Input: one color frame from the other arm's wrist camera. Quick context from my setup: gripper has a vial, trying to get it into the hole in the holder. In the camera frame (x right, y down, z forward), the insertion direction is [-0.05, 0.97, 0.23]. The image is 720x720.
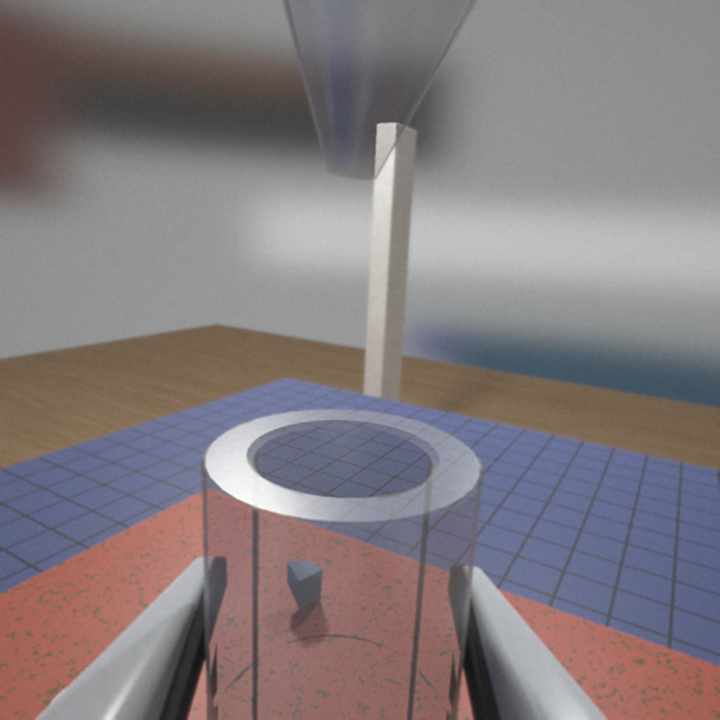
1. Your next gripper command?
Tilt the vial's rear end 5.0° to the left, pivoting on its tip. Shift the vial 2 mm further from the camera. Then push it straight in.
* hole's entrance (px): (343, 452)
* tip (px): (352, 175)
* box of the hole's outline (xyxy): [253, 421, 433, 494]
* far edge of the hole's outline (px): (345, 422)
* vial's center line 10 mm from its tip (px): (366, 61)
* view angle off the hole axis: 67.0°
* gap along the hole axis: 29 mm
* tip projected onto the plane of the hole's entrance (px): (340, 458)
